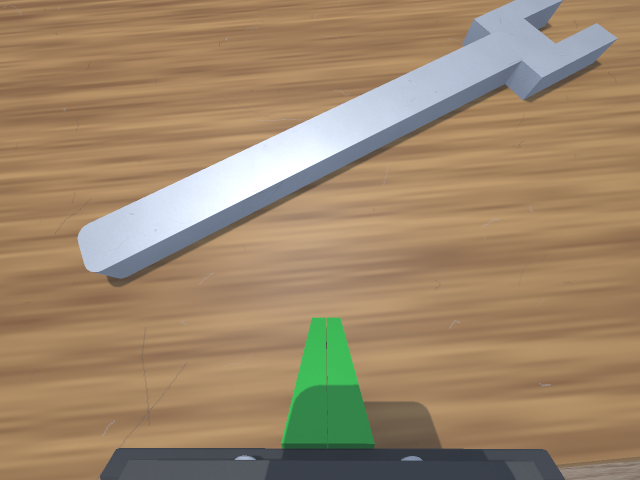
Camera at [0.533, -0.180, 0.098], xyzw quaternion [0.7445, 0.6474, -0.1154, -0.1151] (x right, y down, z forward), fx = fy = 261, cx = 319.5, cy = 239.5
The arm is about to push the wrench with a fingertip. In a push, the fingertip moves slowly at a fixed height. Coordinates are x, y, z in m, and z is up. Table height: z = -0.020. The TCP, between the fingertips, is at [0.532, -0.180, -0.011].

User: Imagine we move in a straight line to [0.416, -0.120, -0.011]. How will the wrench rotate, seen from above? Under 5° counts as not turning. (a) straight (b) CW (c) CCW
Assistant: a
